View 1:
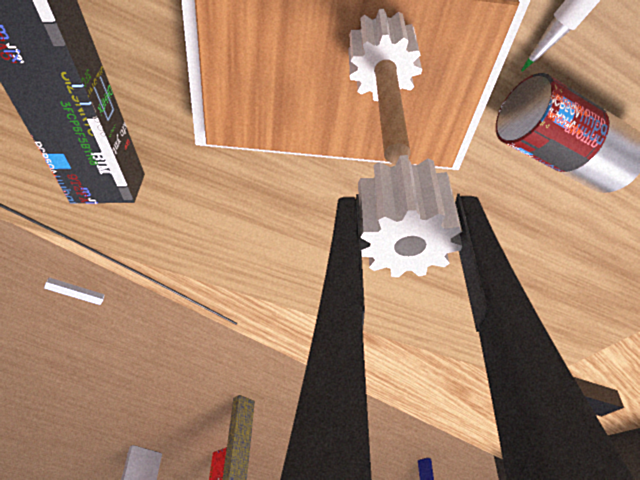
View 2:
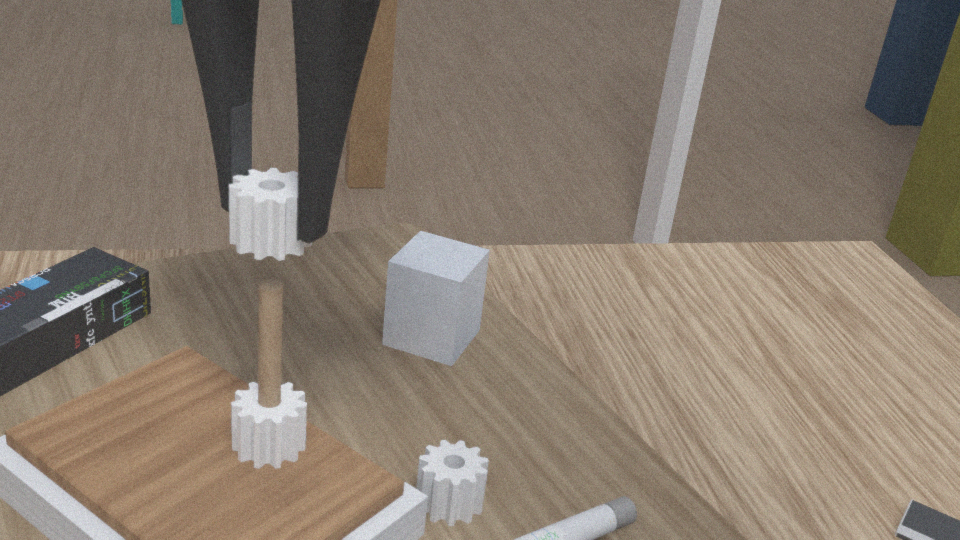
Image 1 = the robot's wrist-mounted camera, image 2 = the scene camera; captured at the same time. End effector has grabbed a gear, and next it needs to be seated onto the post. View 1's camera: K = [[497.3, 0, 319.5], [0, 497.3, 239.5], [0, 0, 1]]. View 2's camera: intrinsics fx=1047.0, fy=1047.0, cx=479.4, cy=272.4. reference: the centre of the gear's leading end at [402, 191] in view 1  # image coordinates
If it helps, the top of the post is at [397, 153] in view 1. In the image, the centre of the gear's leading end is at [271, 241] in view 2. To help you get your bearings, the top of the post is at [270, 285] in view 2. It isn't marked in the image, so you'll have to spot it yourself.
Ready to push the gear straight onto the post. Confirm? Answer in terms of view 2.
Yes. It's lined up and straight, so guide it straight on.

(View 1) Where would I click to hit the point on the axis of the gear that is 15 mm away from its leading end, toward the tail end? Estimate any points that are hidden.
[408, 233]

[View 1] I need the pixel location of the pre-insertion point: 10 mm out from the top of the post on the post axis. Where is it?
[400, 176]

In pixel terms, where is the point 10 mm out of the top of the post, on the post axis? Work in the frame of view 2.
[271, 257]

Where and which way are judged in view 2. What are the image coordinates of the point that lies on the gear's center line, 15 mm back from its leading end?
[271, 197]

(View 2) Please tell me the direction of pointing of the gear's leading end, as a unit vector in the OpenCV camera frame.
[-0.11, 0.87, 0.49]

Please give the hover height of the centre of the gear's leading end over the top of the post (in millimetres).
16.0 mm

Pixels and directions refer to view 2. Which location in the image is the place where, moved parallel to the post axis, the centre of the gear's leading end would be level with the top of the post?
[270, 285]

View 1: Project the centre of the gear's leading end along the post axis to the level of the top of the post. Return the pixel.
[397, 153]

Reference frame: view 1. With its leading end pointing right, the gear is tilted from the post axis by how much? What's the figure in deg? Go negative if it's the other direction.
0.0
